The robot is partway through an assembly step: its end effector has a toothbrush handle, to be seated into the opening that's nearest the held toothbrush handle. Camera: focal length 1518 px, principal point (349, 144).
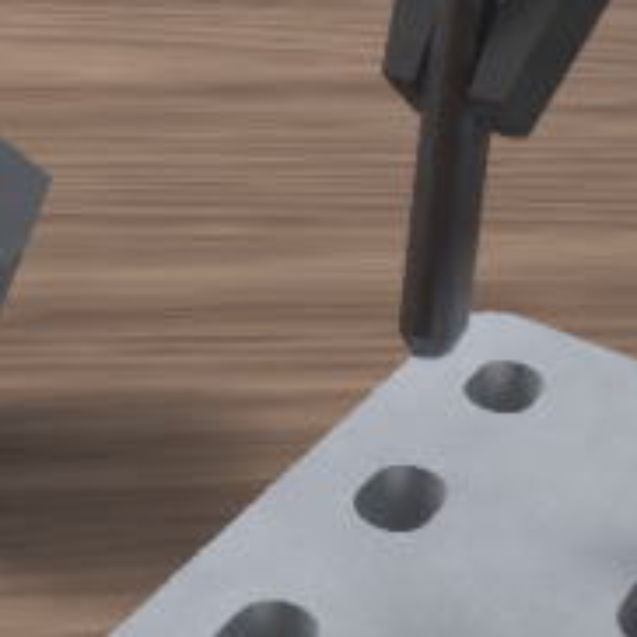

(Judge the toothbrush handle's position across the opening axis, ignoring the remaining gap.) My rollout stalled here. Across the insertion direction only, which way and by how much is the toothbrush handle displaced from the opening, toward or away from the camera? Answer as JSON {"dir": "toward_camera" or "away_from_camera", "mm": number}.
{"dir": "away_from_camera", "mm": 2}

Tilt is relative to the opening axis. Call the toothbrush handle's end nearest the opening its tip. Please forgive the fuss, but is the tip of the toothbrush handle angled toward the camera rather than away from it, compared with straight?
Yes

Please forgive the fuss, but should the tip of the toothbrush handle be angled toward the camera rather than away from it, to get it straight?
No

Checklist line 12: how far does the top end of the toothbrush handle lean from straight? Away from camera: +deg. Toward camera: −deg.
14°

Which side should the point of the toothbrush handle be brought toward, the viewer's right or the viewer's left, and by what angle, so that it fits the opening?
The viewer's left, 2°

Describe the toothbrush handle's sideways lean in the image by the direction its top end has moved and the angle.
Left, 2°

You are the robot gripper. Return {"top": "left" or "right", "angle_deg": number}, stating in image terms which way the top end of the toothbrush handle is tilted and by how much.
{"top": "left", "angle_deg": 2}

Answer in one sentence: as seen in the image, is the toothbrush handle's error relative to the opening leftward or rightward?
Its error is rightward.
